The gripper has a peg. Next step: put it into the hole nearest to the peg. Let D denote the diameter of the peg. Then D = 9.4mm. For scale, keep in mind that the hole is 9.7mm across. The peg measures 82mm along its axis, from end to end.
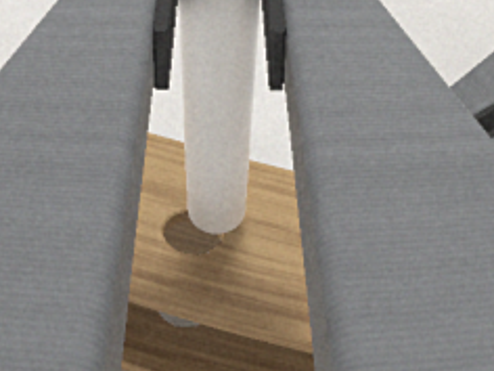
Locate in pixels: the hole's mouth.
(192, 231)
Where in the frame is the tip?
(216, 210)
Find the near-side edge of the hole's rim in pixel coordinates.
(189, 252)
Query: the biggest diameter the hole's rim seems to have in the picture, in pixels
59
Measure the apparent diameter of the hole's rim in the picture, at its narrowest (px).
42
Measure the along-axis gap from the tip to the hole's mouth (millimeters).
3.6
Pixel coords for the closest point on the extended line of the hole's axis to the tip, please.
(194, 216)
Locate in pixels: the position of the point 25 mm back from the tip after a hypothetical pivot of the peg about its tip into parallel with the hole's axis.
(231, 95)
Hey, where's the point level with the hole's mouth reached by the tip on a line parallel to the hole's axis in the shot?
(214, 225)
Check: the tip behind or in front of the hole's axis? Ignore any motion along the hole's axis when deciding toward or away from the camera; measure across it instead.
Behind
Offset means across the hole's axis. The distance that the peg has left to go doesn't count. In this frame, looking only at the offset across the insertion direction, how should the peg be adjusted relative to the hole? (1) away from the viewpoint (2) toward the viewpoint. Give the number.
2
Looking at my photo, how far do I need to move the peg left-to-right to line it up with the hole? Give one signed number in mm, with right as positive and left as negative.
-3.5 mm
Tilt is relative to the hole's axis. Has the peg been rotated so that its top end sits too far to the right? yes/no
no
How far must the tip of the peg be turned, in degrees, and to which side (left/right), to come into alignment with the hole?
3 degrees, left
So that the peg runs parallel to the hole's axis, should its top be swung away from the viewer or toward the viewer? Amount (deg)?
19° away
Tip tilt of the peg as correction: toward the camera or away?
As correction, the tip should be tilted 19° toward the camera.
